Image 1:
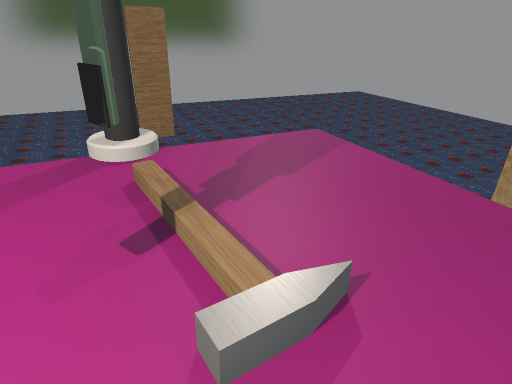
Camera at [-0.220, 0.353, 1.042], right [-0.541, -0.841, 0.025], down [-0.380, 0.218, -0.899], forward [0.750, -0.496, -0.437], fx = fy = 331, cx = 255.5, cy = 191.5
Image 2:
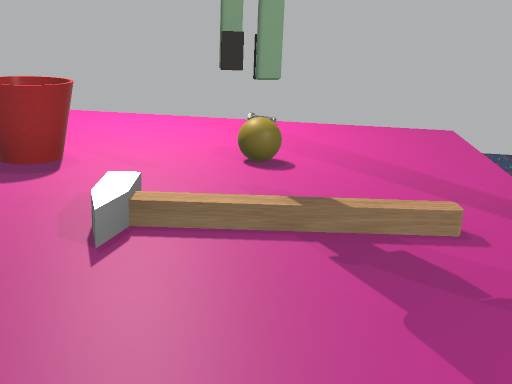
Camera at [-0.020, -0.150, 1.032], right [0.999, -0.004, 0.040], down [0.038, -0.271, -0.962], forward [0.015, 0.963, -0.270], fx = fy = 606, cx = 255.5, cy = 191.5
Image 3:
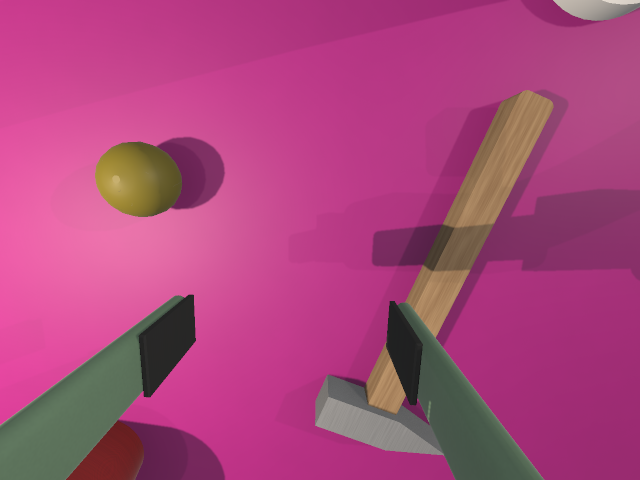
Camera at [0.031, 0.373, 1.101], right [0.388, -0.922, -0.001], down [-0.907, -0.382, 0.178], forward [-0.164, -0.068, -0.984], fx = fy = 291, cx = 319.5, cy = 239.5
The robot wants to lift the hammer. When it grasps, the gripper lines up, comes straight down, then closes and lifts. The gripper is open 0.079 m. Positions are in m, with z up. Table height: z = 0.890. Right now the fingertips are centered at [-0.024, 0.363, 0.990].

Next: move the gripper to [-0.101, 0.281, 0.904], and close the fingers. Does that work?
Yes

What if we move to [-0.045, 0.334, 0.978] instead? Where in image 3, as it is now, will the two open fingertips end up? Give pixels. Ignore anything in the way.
[250, 368] and [418, 373]

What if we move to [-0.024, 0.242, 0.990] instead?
[457, 418] and [636, 423]

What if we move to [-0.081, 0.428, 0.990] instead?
[7, 379] and [192, 384]

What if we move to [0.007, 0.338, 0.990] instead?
[279, 275] and [476, 282]

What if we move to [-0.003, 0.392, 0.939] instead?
[196, 227] and [336, 232]

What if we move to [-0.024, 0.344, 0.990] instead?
[237, 334] and [427, 339]

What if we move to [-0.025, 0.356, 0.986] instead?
[212, 323] and [397, 329]

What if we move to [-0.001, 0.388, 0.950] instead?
[195, 229] and [345, 234]
